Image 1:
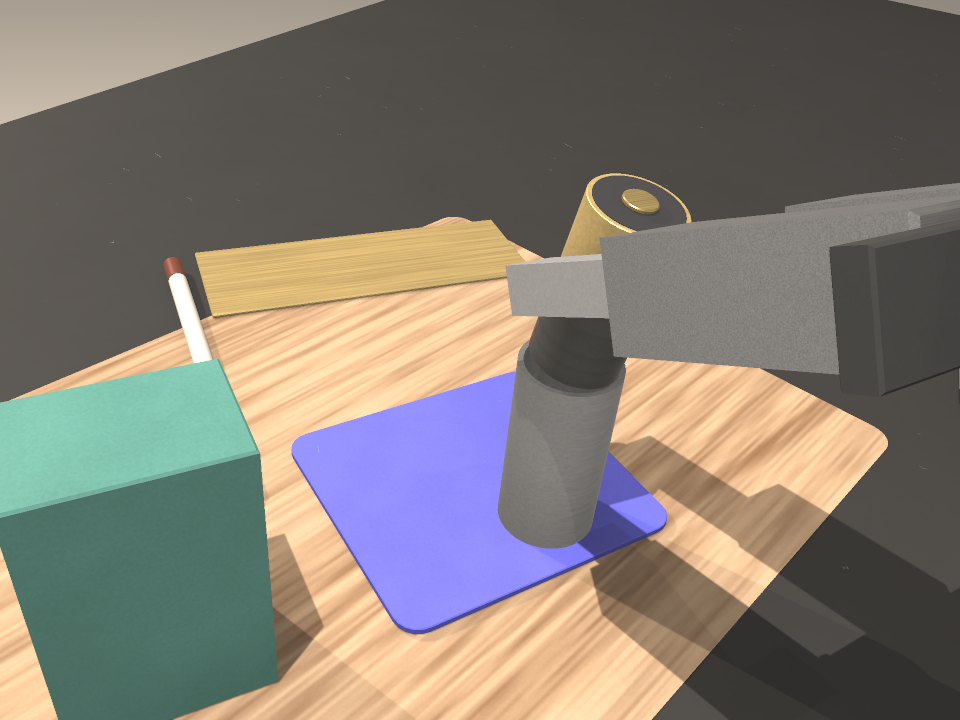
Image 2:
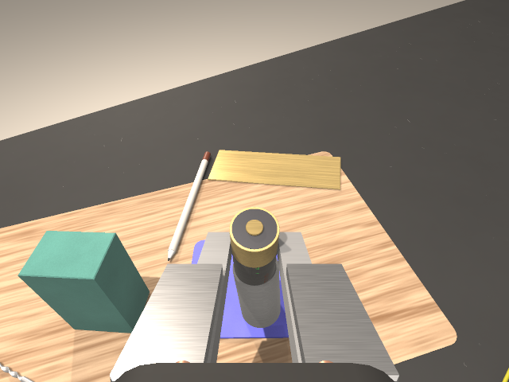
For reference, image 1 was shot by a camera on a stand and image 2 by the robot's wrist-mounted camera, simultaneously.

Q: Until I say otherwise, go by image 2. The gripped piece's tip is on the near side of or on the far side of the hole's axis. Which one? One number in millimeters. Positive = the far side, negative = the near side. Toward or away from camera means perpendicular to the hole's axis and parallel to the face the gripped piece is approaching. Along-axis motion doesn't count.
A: -1
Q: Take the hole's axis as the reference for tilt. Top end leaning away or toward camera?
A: toward
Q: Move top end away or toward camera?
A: away
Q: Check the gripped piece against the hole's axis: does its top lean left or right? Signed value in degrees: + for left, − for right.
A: -2.8
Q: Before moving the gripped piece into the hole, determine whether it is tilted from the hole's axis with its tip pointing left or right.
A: left
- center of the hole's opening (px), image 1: (571, 362)
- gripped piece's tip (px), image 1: (574, 355)
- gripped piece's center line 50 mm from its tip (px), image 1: (639, 203)
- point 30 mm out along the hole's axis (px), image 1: (588, 268)
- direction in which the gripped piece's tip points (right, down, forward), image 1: [-0.24, 0.71, 0.67]
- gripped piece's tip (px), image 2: (254, 265)
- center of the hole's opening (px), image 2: (255, 266)
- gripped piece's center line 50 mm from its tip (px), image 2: (254, 228)
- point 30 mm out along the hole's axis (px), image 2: (252, 238)
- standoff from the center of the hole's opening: 3 mm
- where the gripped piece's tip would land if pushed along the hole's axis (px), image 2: (254, 268)
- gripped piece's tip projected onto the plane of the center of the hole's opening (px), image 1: (572, 365)
